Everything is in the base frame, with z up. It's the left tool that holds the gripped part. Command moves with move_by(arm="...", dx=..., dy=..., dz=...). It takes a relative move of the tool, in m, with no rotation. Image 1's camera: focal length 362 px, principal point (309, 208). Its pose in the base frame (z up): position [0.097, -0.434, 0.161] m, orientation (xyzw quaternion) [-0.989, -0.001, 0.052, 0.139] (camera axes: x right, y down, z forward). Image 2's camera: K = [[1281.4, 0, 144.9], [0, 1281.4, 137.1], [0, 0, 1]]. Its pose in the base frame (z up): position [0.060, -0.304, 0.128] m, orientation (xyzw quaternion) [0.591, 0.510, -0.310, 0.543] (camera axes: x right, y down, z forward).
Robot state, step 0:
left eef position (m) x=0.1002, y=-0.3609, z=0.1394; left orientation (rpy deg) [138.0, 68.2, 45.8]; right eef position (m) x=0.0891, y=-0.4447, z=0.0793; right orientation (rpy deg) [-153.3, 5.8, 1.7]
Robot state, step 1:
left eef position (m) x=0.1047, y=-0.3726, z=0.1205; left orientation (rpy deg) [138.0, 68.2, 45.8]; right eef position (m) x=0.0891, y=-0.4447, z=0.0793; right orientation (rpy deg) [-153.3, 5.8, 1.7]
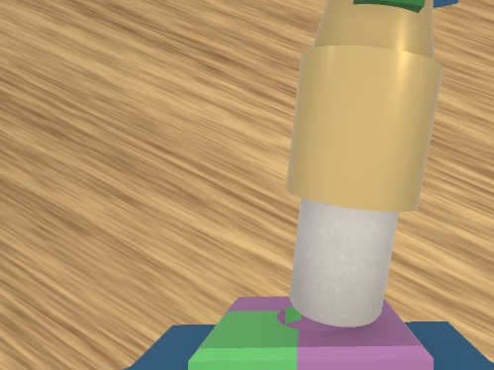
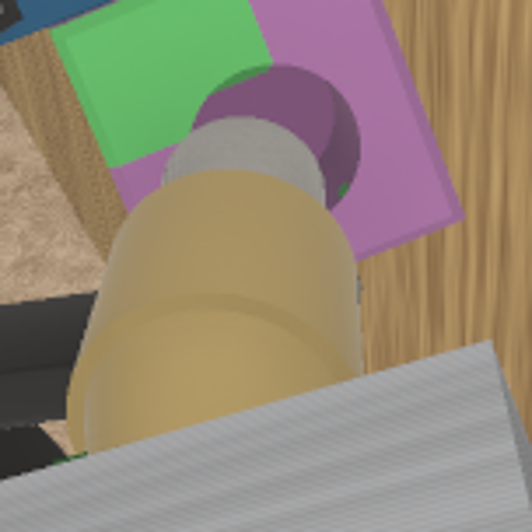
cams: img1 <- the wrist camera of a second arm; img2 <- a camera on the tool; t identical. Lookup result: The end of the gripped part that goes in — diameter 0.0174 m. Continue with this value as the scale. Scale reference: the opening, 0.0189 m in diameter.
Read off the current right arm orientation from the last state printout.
[-153.3, 5.8, 1.7]
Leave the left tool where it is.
move_by(arm="left", dx=0.0000, dy=0.0000, dz=0.0000)
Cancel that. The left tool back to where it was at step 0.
move_by(arm="left", dx=-0.0045, dy=0.0117, dz=0.0189)
